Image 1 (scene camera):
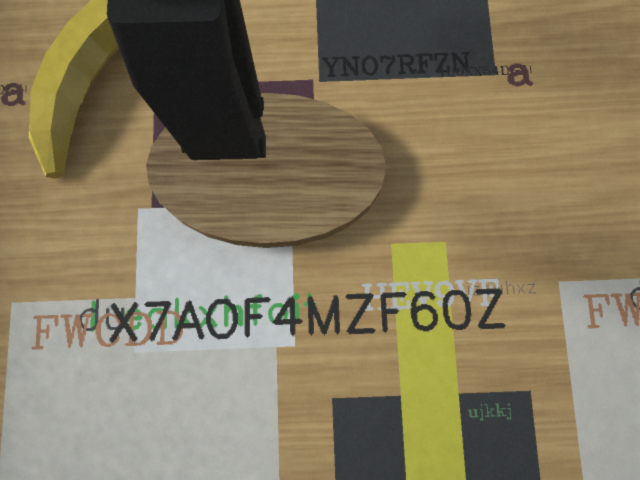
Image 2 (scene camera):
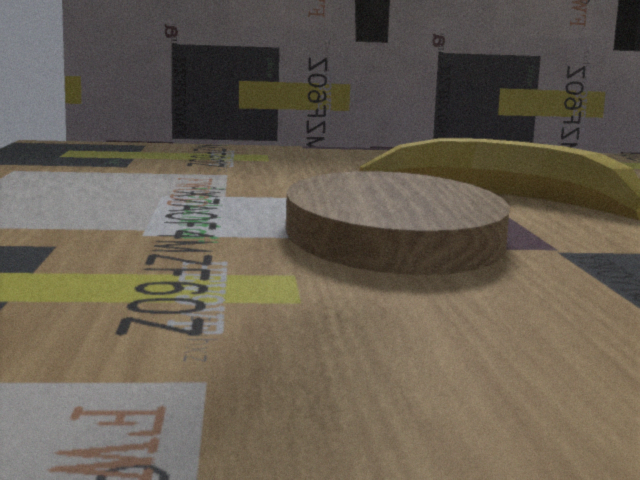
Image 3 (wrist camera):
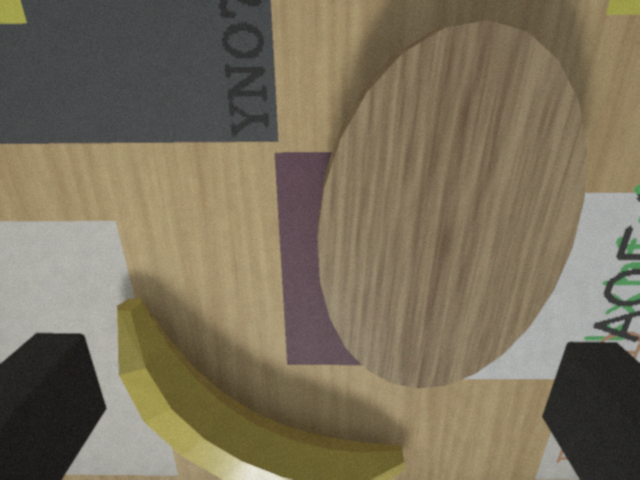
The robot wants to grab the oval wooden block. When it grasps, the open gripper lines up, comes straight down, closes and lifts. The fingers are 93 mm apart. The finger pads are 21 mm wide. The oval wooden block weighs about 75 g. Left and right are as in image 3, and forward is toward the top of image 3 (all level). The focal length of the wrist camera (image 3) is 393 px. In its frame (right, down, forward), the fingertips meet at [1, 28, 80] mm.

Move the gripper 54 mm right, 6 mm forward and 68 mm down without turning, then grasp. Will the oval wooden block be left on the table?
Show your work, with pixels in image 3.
Open fingertips: [346, 222] and [611, 226]
Their height above the table: 5 mm
Way in: a finger hits the oval wooden block at [346, 204].
Answer: Yes.
